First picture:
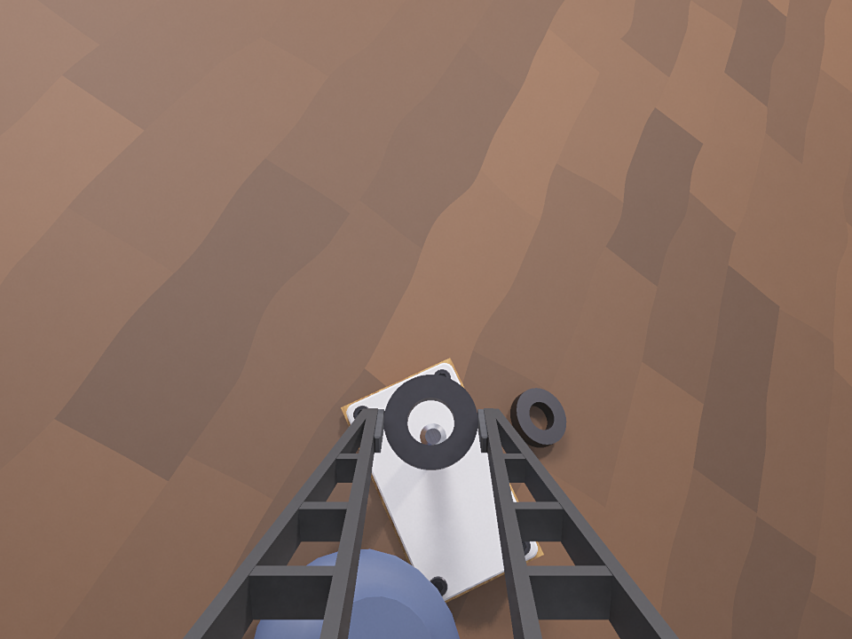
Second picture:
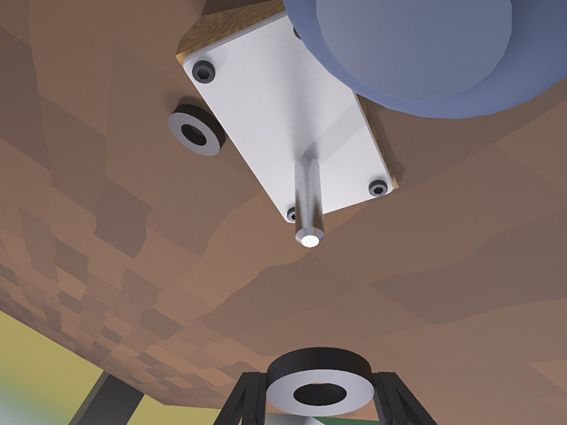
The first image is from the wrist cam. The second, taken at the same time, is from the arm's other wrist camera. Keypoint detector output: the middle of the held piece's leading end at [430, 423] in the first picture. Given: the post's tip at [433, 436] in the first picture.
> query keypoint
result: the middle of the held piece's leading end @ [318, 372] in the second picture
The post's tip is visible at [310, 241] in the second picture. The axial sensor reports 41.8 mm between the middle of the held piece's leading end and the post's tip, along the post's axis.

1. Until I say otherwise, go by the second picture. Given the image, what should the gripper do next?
It's lined up and straight, so push it straight on.
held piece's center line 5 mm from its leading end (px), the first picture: [430, 421]
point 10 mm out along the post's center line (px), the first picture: [433, 433]
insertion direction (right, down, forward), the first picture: [0.00, 0.24, 0.97]
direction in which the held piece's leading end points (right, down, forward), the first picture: [0.01, 0.25, 0.97]
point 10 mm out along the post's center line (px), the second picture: [311, 267]
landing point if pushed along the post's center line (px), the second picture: [312, 240]
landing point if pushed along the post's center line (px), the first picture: [430, 437]
